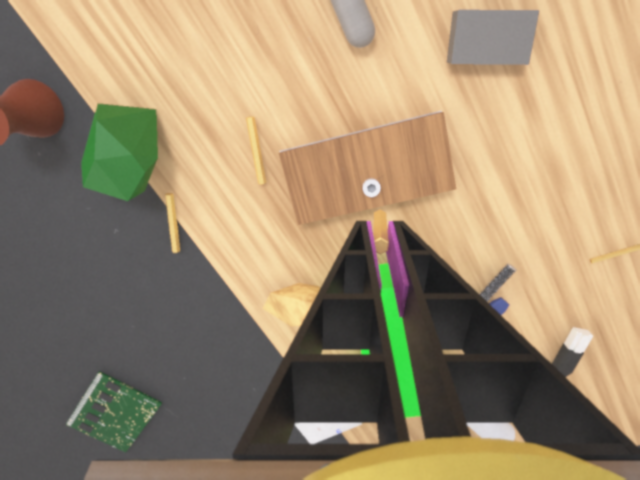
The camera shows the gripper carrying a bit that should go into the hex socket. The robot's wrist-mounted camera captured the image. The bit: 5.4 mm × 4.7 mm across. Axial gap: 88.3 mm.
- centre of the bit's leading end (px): (380, 215)
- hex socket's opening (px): (371, 188)
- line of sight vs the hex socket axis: 10°
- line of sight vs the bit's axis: 13°
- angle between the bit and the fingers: 20°
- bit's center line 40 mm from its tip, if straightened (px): (388, 246)
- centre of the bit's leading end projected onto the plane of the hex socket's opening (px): (369, 180)
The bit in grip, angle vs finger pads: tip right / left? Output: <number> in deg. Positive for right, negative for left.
7
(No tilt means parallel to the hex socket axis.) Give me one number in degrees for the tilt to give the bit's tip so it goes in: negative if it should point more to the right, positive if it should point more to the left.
+4°
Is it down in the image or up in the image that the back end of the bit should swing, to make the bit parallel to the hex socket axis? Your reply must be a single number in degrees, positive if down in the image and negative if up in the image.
0
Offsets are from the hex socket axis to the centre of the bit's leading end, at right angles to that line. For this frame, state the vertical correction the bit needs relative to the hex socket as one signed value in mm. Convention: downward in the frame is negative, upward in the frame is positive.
-4.6 mm
